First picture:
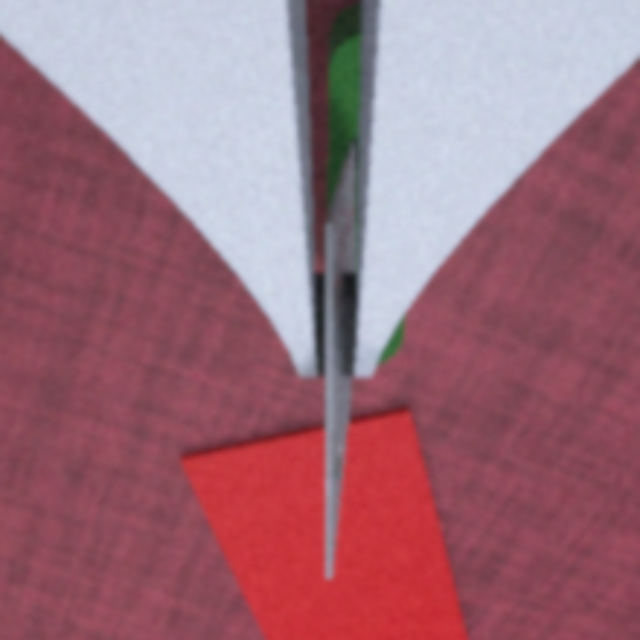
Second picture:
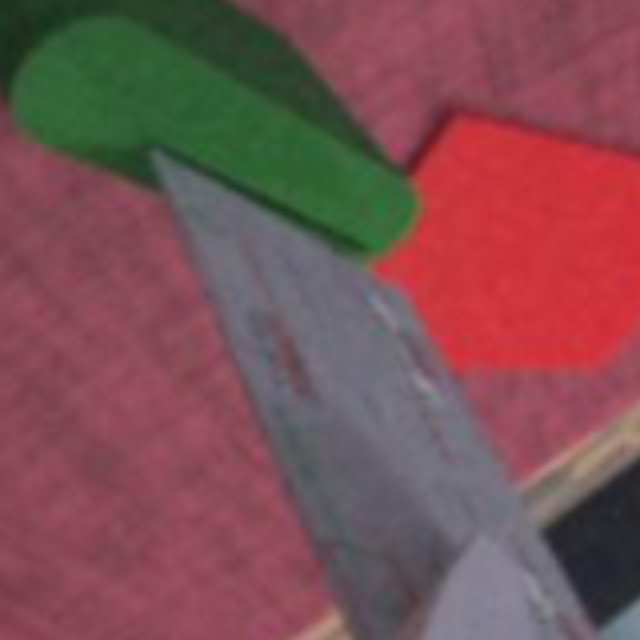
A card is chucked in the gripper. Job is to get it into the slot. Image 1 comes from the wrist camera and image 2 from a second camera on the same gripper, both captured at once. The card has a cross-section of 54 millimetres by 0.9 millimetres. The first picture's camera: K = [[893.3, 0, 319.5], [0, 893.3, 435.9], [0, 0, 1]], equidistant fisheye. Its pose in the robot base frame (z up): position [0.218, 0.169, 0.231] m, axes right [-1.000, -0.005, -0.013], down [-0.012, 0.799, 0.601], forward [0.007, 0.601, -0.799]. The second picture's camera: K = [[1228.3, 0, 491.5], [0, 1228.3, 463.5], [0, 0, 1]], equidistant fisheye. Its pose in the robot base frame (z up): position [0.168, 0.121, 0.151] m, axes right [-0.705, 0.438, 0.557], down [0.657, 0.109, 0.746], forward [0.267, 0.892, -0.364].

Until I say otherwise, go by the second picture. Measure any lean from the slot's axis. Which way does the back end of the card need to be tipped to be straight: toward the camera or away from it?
The back end needs to be tipped away from the camera.
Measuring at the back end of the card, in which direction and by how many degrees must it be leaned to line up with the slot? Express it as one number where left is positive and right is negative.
-7°
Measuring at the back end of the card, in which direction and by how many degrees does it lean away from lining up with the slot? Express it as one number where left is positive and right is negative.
+7°
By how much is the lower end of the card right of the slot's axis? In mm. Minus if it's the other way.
0
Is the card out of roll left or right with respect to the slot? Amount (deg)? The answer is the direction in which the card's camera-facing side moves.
Left, 1°
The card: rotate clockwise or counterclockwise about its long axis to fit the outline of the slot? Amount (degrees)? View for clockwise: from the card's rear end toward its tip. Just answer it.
Clockwise, 1°
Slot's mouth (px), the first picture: (352, 249)
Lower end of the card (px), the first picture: (352, 259)
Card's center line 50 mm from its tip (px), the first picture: (342, 331)
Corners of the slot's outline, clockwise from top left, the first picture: (352, 143), (357, 143), (352, 345), (347, 345)
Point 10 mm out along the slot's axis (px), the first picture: (353, 268)
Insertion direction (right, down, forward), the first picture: [0.01, -0.60, 0.80]
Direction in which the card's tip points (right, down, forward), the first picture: [0.07, -0.44, 0.90]
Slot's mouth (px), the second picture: (268, 201)
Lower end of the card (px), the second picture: (286, 225)
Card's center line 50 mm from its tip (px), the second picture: (421, 494)
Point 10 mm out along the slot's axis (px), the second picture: (301, 247)
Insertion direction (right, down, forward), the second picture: [-0.56, -0.75, 0.36]
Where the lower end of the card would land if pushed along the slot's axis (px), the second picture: (268, 202)
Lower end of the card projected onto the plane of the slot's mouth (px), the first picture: (352, 249)
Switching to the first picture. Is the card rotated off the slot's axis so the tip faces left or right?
Right
